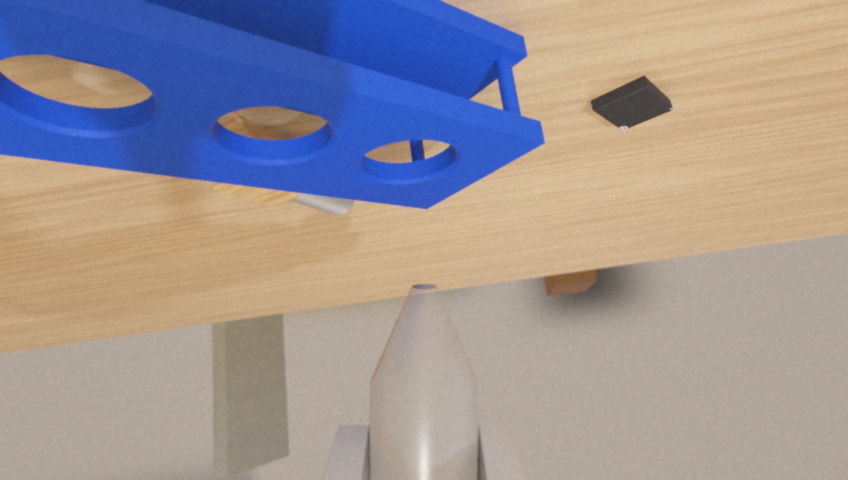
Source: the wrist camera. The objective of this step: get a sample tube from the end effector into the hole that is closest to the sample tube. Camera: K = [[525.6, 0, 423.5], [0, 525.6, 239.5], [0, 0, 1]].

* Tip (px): [424, 286]
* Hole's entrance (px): [409, 164]
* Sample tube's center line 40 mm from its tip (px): [424, 440]
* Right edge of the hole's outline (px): [457, 158]
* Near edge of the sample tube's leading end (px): [423, 283]
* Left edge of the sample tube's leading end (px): [411, 286]
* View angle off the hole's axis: 66°
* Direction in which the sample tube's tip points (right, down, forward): [0.00, -0.95, 0.31]
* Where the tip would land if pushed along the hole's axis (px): [408, 163]

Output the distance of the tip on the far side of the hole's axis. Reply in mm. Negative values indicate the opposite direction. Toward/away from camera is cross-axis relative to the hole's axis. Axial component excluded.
-0.3

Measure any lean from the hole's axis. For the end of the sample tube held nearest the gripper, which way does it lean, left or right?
left

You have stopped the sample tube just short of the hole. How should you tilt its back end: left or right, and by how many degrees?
Right, 7°

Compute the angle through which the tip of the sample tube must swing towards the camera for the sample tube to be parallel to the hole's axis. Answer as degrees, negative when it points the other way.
+2
